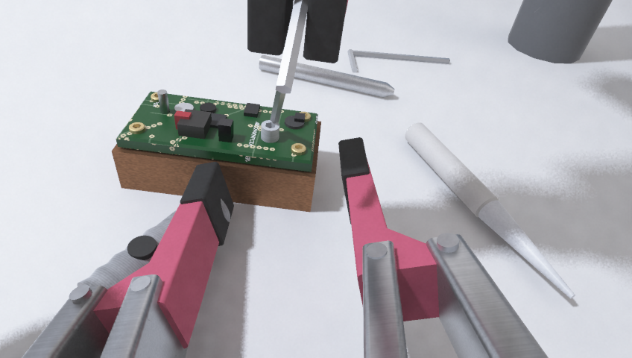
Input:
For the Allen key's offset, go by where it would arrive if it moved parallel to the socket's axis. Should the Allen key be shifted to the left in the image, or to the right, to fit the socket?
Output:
It should be shifted to the left.
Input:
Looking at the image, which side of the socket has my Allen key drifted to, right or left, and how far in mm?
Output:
Right, 1.4 mm
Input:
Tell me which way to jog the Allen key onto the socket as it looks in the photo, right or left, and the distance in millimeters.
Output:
Left, 1.4 millimeters
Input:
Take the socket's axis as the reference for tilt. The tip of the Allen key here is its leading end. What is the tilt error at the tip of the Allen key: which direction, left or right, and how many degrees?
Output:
Left, 3.9°
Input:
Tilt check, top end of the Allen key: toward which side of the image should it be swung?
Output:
Left
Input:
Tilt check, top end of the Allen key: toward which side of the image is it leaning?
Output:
Right
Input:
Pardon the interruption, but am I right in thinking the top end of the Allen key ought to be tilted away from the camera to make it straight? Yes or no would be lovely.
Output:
Yes
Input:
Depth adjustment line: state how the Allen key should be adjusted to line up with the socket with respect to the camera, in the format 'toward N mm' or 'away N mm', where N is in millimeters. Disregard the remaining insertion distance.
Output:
toward 2.7 mm
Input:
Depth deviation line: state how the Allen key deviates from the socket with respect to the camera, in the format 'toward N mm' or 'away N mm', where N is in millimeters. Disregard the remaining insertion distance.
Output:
away 2.7 mm
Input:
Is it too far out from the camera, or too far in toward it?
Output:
Too far out from the camera, 2.7 mm.
